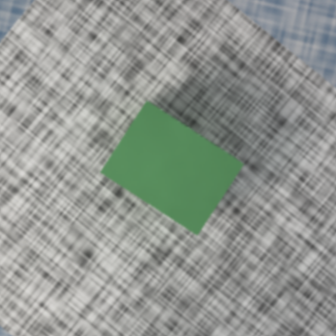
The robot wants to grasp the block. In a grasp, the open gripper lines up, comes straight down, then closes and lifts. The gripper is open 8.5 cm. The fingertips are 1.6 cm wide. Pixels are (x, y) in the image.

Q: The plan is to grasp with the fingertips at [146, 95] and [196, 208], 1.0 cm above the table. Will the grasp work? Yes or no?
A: No
